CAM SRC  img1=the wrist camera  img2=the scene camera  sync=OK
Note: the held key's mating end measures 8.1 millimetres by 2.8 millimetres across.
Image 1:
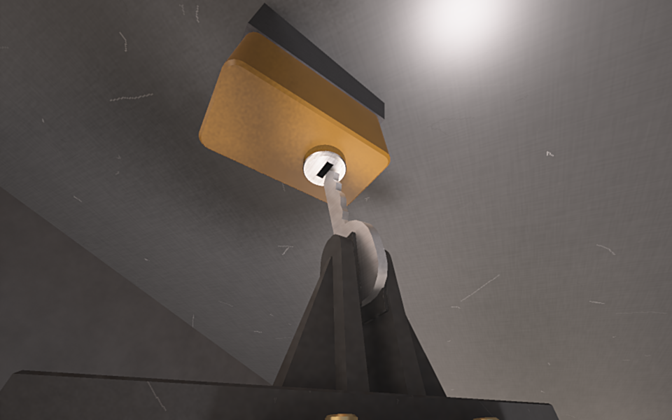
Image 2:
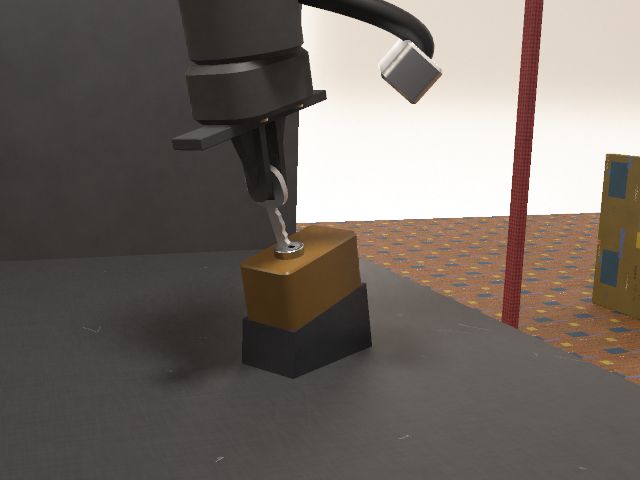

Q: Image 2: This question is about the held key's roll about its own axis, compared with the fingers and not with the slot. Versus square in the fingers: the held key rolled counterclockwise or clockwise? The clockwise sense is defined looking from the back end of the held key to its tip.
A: clockwise
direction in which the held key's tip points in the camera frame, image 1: [-0.18, -0.80, 0.57]
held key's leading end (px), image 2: (285, 247)
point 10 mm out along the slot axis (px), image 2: (286, 230)
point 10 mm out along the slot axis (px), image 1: (325, 185)
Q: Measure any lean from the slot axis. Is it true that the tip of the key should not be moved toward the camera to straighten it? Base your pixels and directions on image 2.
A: No
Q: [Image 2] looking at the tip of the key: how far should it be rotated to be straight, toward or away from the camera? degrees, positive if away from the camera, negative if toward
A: -7.2°
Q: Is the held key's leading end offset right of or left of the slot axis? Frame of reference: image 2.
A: left
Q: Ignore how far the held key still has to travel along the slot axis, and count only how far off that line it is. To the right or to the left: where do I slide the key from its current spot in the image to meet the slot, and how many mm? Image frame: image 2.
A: To the right, 2 mm
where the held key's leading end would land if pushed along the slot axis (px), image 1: (330, 172)
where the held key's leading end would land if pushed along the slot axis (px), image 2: (285, 248)
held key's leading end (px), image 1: (330, 173)
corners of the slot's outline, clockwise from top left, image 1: (327, 161), (333, 164), (322, 178), (315, 175)
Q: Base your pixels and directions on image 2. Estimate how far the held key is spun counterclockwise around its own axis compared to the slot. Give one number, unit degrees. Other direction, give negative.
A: 0.2
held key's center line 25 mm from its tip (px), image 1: (341, 222)
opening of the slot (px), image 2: (288, 246)
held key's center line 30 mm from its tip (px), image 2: (271, 203)
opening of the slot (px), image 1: (324, 170)
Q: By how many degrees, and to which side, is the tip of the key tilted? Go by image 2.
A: 9.3° to the right
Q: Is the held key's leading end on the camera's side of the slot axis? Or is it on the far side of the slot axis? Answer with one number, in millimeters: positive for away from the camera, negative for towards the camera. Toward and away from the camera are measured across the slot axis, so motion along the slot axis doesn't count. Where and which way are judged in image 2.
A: -2
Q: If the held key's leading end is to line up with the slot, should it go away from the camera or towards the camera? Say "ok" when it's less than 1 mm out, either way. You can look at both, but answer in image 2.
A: away
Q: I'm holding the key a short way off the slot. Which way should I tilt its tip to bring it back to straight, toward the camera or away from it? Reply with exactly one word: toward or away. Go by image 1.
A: away
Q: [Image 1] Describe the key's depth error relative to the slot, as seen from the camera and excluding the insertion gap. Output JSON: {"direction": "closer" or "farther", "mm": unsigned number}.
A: {"direction": "farther", "mm": 1}
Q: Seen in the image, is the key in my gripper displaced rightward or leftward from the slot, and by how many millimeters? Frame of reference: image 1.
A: Rightward, 2 mm
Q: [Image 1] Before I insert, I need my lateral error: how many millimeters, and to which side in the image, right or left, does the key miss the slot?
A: 2 mm, right
